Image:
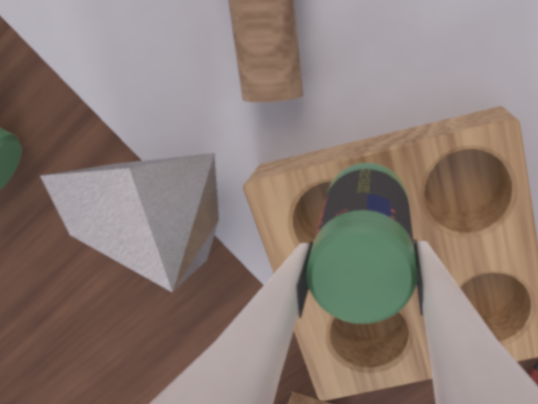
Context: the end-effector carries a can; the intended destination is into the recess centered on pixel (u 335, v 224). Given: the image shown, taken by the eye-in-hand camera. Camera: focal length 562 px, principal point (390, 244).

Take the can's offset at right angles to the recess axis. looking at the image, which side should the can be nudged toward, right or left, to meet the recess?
left
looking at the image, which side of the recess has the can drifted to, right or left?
right
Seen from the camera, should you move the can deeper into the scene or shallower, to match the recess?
Deeper
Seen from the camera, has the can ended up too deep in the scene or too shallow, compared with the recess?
Too shallow
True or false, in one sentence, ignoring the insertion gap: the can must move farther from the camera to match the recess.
True, it must move farther from the camera.
